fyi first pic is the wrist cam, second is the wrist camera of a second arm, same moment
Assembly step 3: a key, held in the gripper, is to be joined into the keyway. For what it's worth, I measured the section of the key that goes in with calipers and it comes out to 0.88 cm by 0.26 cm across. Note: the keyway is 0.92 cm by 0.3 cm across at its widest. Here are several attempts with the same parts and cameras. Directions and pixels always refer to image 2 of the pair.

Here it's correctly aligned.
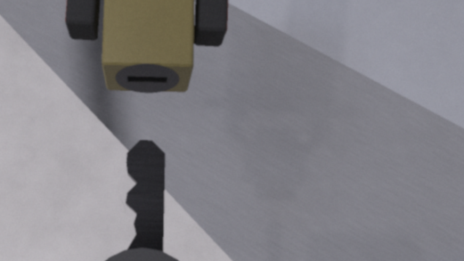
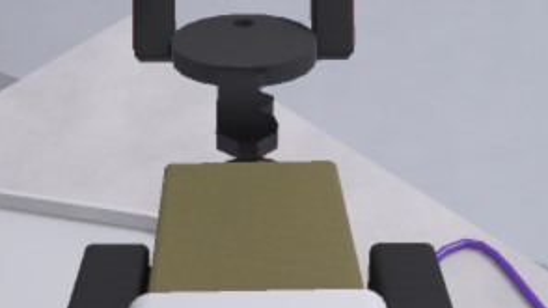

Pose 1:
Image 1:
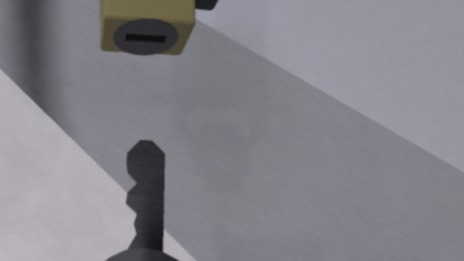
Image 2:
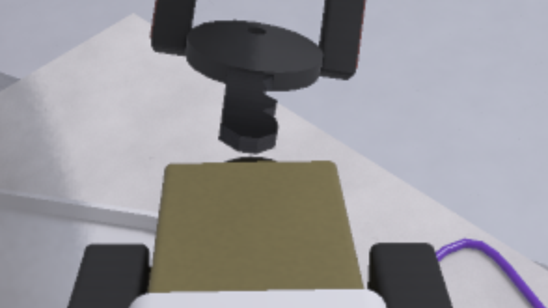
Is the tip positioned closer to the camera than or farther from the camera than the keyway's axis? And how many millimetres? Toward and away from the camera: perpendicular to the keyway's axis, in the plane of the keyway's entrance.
3.6 mm farther
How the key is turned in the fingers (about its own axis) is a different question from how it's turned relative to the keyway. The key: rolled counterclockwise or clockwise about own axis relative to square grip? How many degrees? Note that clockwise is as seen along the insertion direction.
0°
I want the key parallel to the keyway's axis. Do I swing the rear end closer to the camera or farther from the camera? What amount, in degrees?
1° closer
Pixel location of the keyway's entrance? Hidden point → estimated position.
[251, 211]

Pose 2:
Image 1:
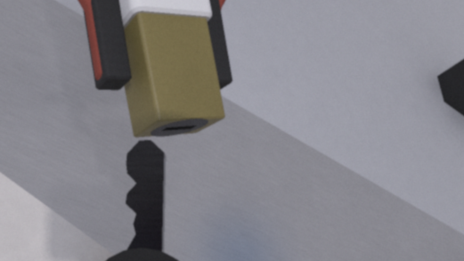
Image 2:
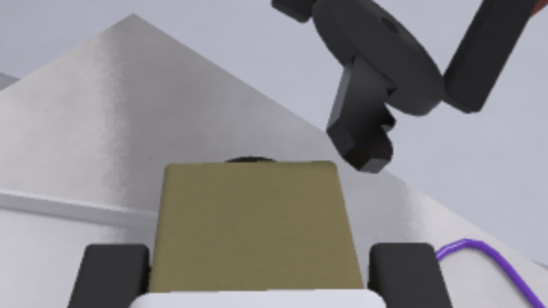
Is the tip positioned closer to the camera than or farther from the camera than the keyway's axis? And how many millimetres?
2.8 mm closer
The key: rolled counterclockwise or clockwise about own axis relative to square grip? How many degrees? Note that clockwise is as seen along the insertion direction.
12° counterclockwise
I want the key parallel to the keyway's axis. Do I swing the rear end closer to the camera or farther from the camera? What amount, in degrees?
3° closer
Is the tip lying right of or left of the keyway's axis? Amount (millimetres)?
13.5 mm right
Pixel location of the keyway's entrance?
[251, 211]

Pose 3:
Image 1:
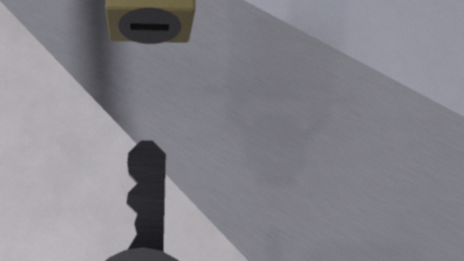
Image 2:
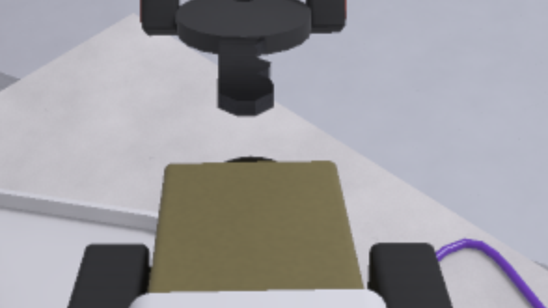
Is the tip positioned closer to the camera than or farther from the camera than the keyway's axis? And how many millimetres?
0.1 mm farther
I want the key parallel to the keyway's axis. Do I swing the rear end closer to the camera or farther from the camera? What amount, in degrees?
0°
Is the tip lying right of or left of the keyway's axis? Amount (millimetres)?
0.0 mm
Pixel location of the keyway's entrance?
[251, 211]

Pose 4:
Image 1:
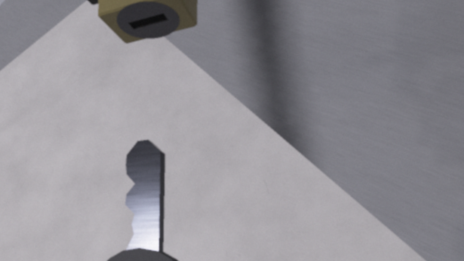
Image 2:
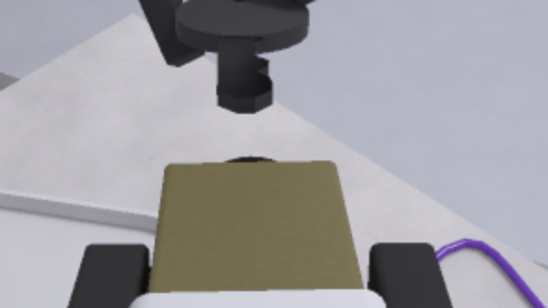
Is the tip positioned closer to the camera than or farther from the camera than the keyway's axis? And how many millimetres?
0.2 mm farther
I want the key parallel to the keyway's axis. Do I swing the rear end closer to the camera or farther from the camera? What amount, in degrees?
0°
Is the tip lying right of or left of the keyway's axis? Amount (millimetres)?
0.1 mm left
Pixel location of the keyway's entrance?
[251, 211]

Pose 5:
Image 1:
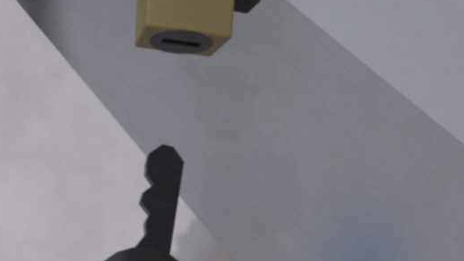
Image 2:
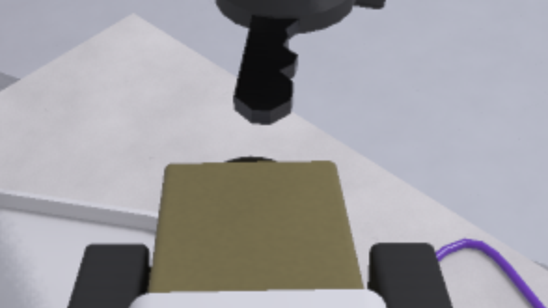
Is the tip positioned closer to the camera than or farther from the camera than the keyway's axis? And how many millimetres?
0.2 mm closer
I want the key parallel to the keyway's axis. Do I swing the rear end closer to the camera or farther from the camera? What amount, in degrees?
13° farther
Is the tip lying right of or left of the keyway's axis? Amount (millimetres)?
2.0 mm right
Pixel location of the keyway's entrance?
[251, 211]
